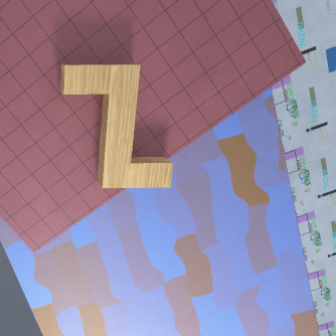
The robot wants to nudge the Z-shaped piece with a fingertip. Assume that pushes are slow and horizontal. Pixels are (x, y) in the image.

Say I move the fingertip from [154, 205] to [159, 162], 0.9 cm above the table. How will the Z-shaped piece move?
It slides, and turns counterclockwise by about 10° (seen from above).
